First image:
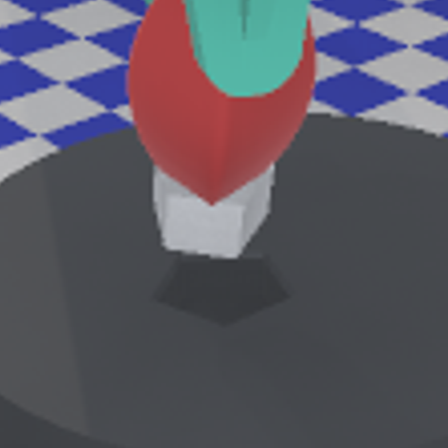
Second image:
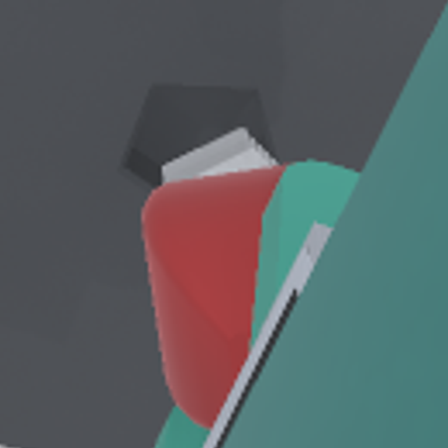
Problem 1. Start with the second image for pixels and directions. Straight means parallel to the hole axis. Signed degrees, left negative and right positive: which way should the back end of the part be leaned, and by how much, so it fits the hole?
-5°
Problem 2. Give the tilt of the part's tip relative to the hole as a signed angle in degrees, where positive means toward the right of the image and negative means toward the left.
-5°
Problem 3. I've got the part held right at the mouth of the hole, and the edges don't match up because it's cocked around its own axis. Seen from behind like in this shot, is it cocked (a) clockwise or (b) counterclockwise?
b
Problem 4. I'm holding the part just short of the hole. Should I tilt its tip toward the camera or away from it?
Toward the camera.
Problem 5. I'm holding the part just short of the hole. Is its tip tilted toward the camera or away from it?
Away from the camera.
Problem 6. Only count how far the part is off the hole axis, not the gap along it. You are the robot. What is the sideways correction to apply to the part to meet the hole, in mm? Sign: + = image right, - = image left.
-3.1 mm
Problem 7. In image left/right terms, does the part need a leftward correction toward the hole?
Yes
